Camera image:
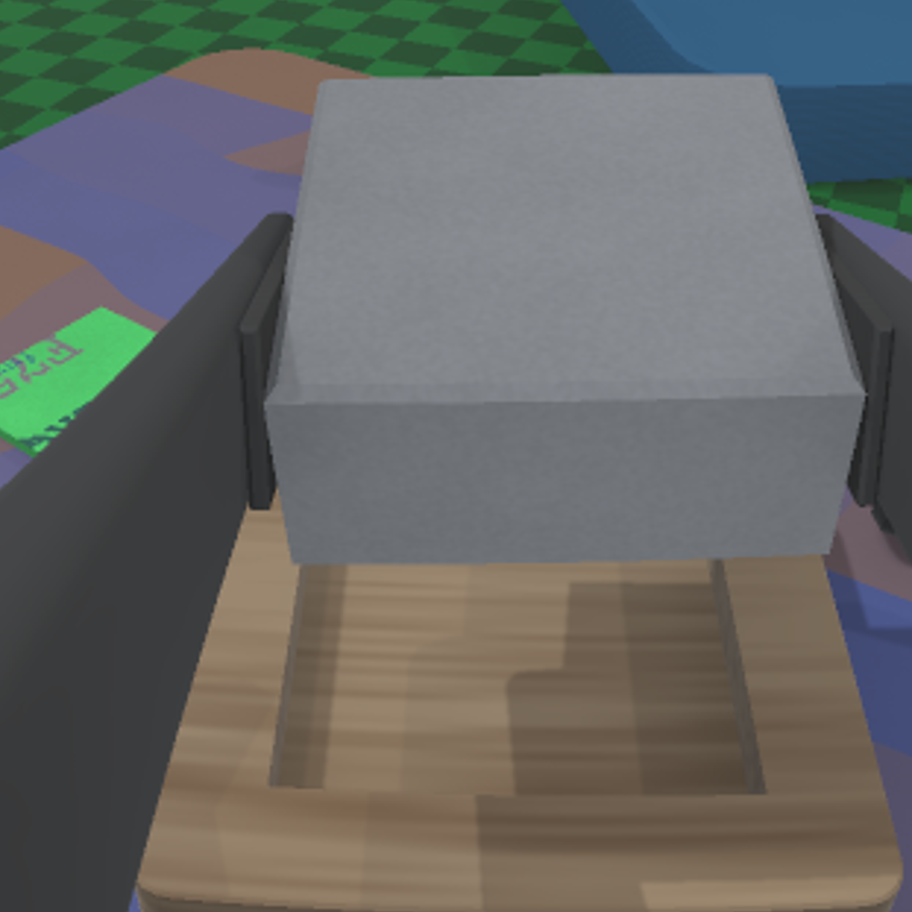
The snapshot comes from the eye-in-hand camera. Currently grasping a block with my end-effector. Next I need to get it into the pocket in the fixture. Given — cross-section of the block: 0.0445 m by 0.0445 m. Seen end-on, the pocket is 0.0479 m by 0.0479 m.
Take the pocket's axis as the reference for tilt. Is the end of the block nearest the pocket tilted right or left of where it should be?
right
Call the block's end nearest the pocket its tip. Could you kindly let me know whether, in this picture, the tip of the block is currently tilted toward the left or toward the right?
The tip is tilted toward the right.
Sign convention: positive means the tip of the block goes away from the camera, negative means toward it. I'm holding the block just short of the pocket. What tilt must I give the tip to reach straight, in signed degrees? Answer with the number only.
-9
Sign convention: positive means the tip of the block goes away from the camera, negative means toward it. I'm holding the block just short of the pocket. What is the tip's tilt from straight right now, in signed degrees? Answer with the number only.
9
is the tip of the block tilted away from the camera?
yes
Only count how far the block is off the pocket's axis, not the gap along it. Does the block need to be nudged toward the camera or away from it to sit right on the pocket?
Away from it
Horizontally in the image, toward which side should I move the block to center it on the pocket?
The left.
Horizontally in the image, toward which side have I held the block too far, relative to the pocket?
The right.
